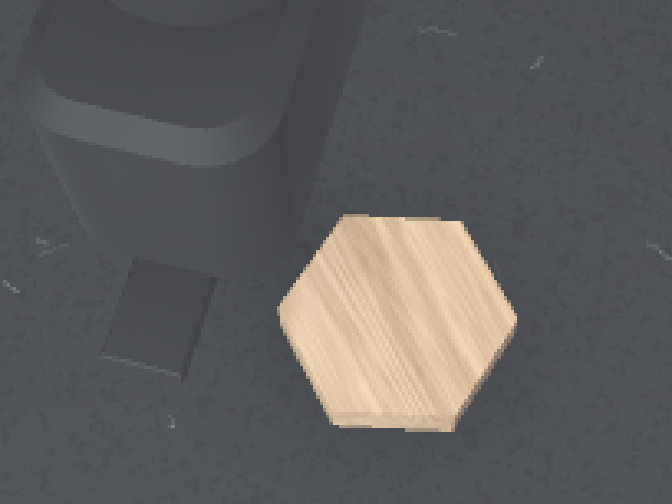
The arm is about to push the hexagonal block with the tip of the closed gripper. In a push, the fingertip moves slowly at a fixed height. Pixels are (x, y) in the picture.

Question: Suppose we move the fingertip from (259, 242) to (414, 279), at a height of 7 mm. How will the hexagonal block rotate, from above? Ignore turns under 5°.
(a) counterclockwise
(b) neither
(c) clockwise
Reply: c

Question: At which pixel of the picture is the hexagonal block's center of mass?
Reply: (397, 322)

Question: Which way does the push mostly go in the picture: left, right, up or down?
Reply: right
